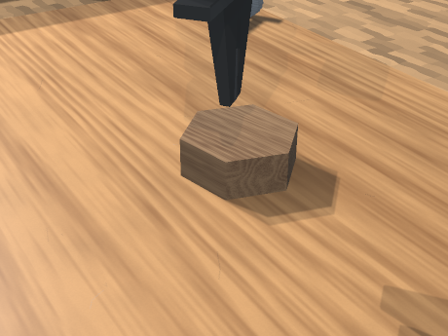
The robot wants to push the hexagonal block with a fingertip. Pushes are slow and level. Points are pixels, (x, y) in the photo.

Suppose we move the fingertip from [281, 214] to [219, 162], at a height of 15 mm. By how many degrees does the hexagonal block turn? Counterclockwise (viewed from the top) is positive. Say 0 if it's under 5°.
-23
